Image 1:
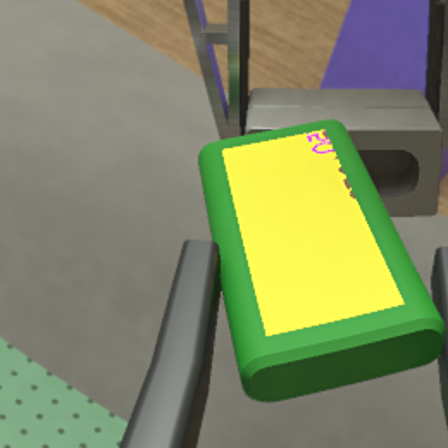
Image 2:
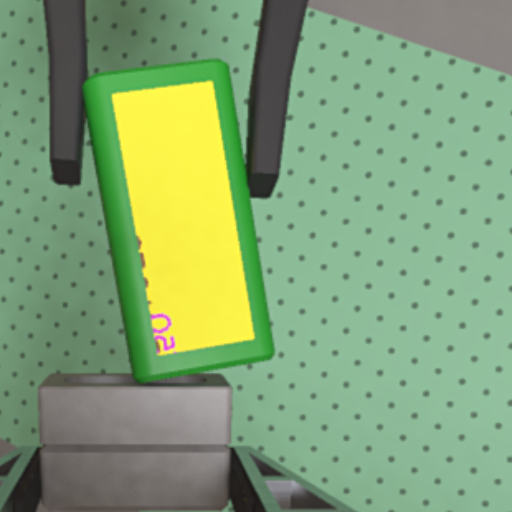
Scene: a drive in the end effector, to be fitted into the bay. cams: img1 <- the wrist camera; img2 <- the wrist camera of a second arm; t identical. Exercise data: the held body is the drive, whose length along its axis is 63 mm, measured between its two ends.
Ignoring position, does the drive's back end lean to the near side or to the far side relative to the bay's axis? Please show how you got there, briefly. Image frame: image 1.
Leading end at [272, 149]
50 mm back along its center line: [327, 309]
If it were straight, that would be at [271, 272]
The difference has a component of 46.4 px to the far side
At about 5.39 px/mm, that's 46.4 / 5.39 = 8.6 mm
Its back end leans asin(8.6 / 50) = 10° that way, so its leading end points to the near side
=> Far side
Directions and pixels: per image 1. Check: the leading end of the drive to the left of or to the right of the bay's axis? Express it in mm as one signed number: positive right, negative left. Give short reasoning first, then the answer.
Leading end at [272, 149], bay at [344, 174]
Gap along the axis ≈ 2.8 mm
Pushed straight in, it lands at [272, 144]
Its miss has a component of 68.3 px left
Scale that way ≈ 4.71 px/mm
Offset = 68.3 / 4.71 = 14.5 mm
=> -14.5
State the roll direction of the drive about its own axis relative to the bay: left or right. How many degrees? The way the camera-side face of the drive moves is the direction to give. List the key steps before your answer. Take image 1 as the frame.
Across its leading end, its midline runs from [204, 162] to [340, 135]
Matched to the bay, that would run from [203, 153] to [340, 144]
So it's rolled about 8° left
=> Left, 8 degrees
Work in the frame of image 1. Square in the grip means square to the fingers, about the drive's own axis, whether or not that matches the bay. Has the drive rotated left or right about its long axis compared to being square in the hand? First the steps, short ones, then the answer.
Across its leading end, its midline runs from [204, 162] to [340, 135]
Square in the fingers, that would run from [203, 155] to [340, 142]
So it's rolled about 7° left
=> Left
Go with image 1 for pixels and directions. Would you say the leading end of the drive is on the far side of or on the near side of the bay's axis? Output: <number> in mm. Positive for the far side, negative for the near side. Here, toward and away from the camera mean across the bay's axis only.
-8.3
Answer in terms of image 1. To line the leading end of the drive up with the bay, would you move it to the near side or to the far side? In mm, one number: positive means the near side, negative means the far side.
-8.3
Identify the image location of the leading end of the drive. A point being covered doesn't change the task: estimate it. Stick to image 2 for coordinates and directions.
[204, 371]
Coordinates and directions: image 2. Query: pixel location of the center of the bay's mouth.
[135, 379]
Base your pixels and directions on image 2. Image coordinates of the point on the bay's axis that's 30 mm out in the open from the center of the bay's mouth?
[135, 242]
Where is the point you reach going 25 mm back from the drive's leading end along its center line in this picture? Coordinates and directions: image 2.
[185, 256]
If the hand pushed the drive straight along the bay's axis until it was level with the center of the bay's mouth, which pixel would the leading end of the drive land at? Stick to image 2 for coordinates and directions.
[204, 384]
